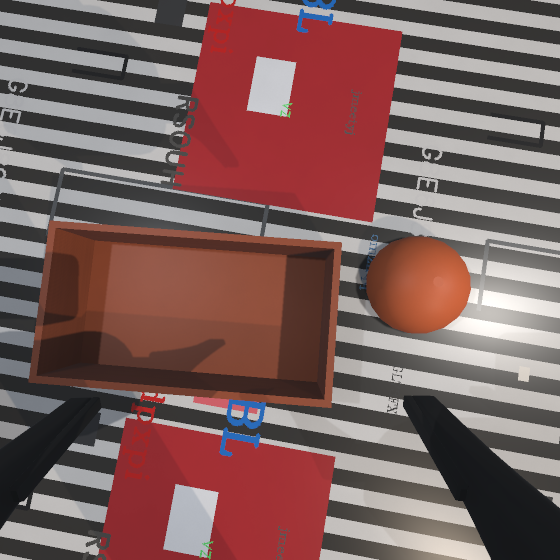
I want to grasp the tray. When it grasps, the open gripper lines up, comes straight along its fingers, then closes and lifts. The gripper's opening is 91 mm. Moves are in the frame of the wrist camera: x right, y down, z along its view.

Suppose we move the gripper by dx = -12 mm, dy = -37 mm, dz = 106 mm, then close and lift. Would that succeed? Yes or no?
No

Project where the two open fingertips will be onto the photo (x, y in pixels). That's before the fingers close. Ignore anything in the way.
[178, 280] and [319, 278]

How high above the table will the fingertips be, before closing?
13 mm

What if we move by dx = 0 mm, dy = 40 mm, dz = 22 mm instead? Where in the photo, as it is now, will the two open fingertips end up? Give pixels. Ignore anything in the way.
[135, 485] and [379, 484]

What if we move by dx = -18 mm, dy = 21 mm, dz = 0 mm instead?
[43, 470] and [343, 469]

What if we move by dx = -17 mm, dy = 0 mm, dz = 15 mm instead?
[77, 384] and [336, 383]

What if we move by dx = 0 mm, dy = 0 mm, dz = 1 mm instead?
[104, 400] and [401, 398]

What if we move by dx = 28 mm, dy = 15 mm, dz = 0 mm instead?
[195, 451] and [497, 449]

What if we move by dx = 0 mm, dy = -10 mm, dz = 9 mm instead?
[117, 360] and [391, 358]

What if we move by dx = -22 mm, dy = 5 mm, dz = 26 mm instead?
[83, 388] and [318, 387]
